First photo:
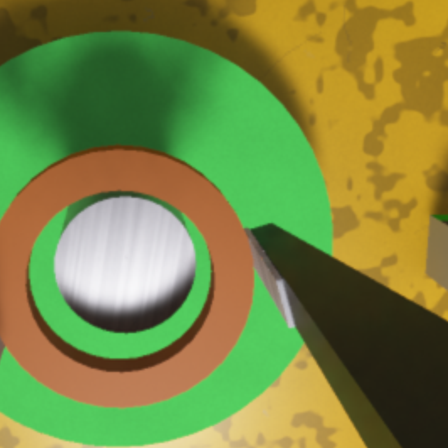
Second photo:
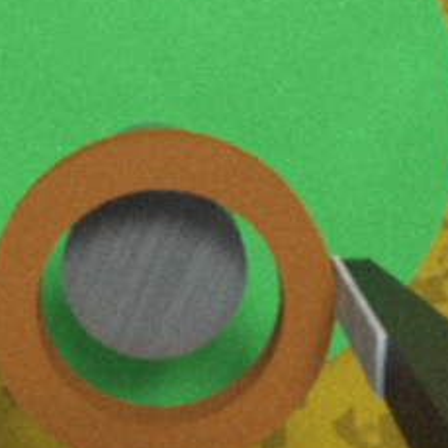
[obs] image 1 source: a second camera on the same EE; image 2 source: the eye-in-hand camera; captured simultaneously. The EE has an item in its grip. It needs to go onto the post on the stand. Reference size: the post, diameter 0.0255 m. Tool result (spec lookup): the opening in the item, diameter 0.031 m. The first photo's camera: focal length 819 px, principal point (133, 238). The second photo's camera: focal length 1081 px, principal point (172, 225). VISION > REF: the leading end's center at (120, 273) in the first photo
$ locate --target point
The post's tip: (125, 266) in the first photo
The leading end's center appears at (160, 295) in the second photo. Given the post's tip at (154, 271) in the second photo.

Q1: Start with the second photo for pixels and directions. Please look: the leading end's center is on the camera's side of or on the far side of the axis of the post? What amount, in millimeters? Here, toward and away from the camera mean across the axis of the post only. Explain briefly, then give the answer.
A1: The second photo: leading end at (160, 295), post at (154, 271)
The first photo: leading end at (120, 273), post at (125, 266)
Let g be the gap along the axis, d the offset away from the second photo's camera, and s the offset to the right in the second photo
s ≈ 0.7 mm
In the second photo it looks 3.2 mm out along the axis: 0.29 g + 0.96 d - 0.01 s = 3.2
In the first photo it looks 1.1 mm out along the axis: 0.28 g - 0.93 d + 0.24 s = 1.1
Solving: g = 7.2 mm, d = 1.2 mm
Answer: 1.2 mm to the far side
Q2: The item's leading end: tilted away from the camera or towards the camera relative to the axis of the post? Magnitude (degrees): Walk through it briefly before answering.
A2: If it were straight, the item would be seen about 18° from end-on
It's seen about 18° from end-on
Its tail end leans 18 - 18 = 0°
Answer: 0°
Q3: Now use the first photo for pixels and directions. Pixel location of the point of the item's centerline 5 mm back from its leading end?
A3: (120, 282)
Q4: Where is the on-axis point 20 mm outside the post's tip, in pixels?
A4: (126, 302)
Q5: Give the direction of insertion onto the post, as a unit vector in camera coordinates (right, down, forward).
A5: [-0.02, -0.25, 0.97]
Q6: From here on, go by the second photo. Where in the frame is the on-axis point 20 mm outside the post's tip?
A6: (155, 320)
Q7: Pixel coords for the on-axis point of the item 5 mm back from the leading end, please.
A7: (160, 308)
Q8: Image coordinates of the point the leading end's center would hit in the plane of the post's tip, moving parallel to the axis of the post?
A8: (159, 279)
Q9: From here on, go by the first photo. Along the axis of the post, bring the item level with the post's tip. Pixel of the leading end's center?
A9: (120, 261)
